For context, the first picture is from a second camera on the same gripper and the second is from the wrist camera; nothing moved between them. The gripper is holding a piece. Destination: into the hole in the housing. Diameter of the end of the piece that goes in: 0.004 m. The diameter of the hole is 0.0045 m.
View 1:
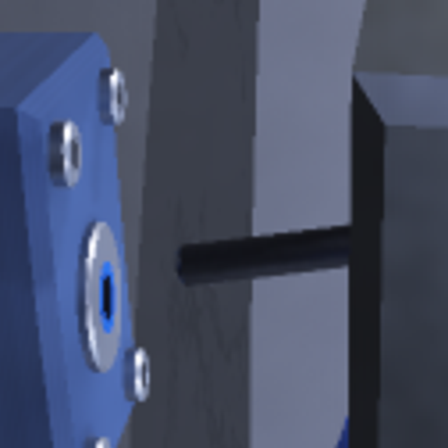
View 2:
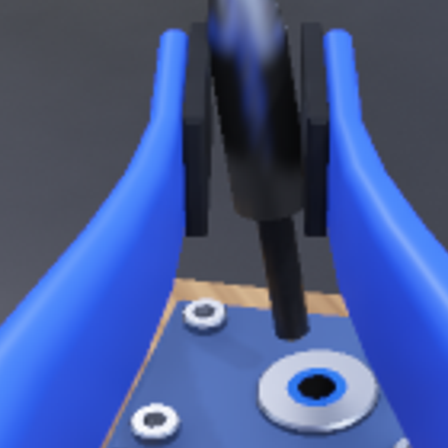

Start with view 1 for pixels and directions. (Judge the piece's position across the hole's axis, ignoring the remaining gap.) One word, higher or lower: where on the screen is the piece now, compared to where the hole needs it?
higher
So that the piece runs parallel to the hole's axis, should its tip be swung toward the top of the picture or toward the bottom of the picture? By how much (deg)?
6.2° up
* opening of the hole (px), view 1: [107, 297]
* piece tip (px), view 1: [178, 266]
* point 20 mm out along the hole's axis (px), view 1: [316, 296]
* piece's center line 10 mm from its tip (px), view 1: [282, 254]
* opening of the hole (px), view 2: [316, 387]
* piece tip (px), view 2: [293, 334]
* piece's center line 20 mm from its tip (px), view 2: [269, 185]
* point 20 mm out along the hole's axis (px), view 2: [310, 250]
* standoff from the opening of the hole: 6.9 mm
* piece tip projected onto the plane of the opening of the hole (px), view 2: [295, 379]
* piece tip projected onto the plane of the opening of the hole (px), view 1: [106, 266]
